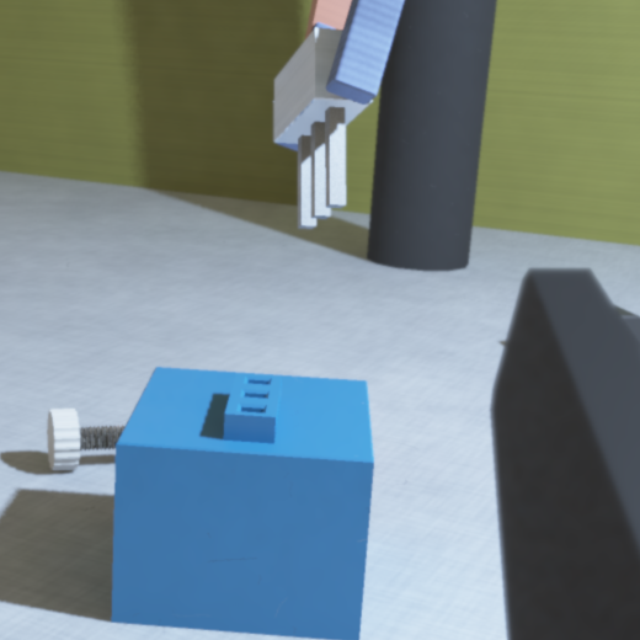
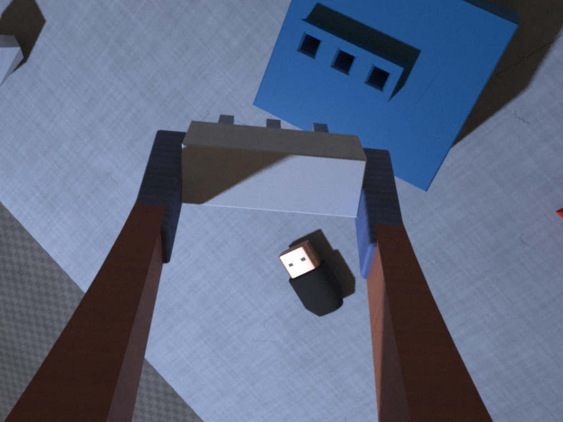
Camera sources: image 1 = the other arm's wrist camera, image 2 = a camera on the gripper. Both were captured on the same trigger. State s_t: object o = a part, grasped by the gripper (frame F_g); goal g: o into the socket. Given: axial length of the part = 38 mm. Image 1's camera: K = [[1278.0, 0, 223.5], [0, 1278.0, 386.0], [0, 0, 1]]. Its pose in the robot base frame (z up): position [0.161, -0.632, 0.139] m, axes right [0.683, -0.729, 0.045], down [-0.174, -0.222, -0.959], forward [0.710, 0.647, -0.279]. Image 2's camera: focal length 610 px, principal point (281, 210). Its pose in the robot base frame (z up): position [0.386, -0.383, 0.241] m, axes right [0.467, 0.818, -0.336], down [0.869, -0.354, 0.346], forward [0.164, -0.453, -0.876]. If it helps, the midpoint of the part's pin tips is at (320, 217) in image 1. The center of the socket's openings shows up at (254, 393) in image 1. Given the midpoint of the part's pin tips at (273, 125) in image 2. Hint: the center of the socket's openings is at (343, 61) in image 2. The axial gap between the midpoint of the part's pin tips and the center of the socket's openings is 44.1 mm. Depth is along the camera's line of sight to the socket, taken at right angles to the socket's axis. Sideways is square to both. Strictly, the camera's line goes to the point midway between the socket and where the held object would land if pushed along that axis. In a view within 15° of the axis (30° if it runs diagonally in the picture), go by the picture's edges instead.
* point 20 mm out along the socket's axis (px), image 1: (259, 313)
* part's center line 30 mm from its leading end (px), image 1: (320, 89)
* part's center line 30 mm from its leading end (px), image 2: (272, 168)
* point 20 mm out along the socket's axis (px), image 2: (326, 70)
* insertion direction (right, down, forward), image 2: [0.34, -0.35, 0.88]
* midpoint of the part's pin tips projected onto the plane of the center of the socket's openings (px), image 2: (320, 95)
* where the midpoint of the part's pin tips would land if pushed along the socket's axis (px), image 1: (308, 400)
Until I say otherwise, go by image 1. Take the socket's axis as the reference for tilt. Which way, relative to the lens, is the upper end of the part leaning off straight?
Away from the lens
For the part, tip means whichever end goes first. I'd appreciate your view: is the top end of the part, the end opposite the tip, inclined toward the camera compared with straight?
No
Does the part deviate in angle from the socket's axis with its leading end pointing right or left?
right
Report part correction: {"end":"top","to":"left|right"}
{"end":"top","to":"right"}
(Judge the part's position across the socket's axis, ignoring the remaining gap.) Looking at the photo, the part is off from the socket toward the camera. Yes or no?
Yes
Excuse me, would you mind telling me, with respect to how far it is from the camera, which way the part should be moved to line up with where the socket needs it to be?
Farther from the camera
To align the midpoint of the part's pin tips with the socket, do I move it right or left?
left
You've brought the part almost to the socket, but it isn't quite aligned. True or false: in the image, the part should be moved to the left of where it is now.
True
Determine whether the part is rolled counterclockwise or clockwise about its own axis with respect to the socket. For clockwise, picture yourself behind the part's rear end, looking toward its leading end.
counterclockwise
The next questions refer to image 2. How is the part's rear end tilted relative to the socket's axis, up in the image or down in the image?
down
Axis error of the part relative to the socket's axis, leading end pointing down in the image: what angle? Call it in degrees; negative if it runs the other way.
-14
